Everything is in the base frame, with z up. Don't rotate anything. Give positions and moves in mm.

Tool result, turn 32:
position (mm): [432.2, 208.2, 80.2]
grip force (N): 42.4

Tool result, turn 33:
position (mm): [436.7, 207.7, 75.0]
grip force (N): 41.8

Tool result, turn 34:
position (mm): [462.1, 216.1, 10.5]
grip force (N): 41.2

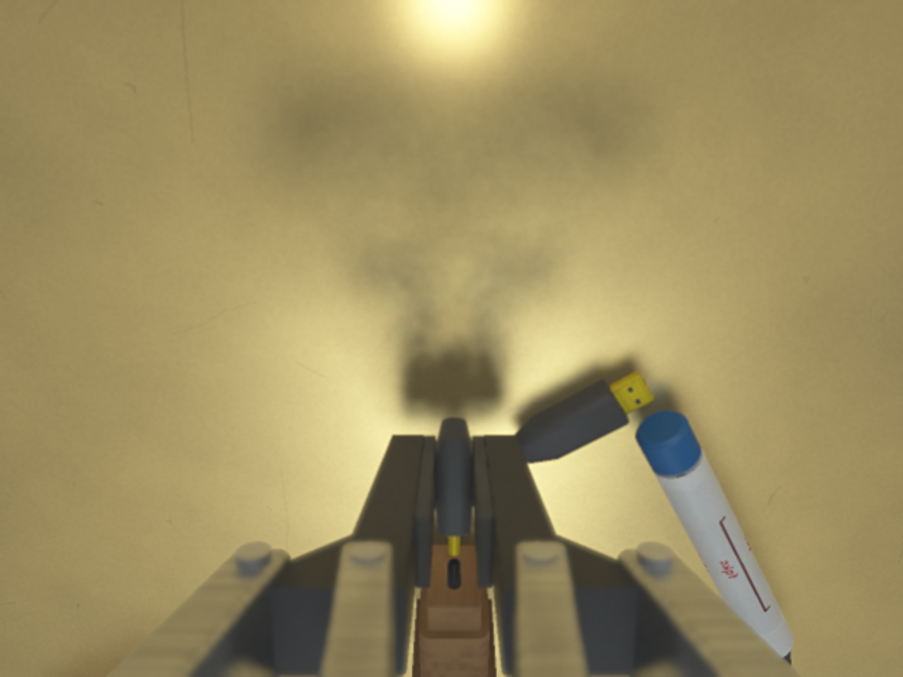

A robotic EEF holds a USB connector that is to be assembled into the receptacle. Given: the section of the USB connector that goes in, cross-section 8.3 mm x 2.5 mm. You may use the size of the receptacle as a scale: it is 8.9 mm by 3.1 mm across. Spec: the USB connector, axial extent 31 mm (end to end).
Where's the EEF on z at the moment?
10.5
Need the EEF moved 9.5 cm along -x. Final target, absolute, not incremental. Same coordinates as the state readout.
[367.1, 216.1, 10.5]
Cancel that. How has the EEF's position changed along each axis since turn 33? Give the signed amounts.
[25.4, 8.4, -64.5]
